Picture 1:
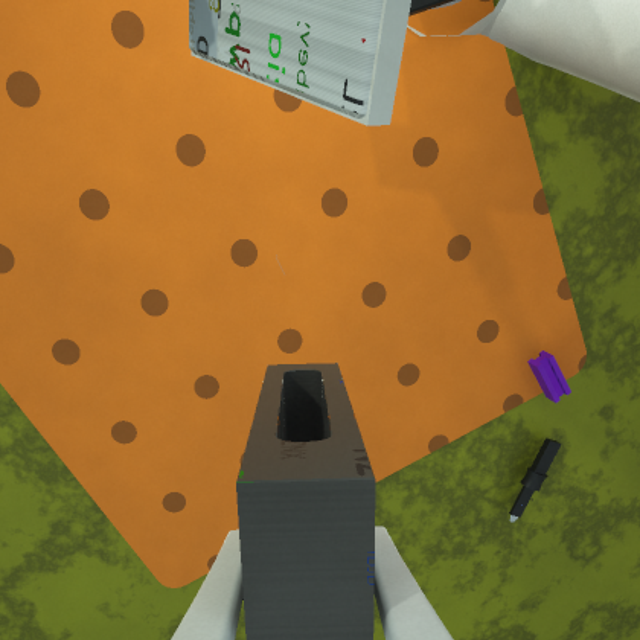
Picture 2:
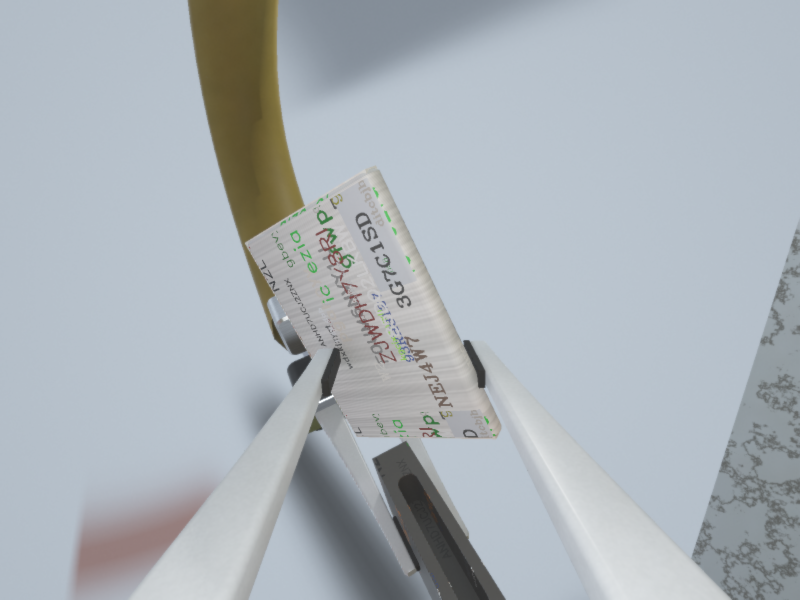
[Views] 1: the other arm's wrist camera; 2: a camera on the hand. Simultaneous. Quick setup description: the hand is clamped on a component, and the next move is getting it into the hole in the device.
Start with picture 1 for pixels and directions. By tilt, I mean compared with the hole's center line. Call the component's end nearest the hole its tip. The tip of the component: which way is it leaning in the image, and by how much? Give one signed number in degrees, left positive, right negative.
7°
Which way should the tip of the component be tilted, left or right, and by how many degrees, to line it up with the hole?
Right, 7 degrees
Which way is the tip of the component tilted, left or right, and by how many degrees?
Left, 7 degrees
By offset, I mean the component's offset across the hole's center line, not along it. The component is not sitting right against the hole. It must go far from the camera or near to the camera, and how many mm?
Near to the camera, by 0.9 mm.
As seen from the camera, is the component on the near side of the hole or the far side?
far
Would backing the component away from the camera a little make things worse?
Yes
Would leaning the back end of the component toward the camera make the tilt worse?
Yes
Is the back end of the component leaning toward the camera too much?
Yes
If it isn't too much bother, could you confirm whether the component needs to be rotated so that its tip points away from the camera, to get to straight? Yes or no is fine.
No
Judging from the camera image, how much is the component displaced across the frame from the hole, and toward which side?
3.8 mm toward the left
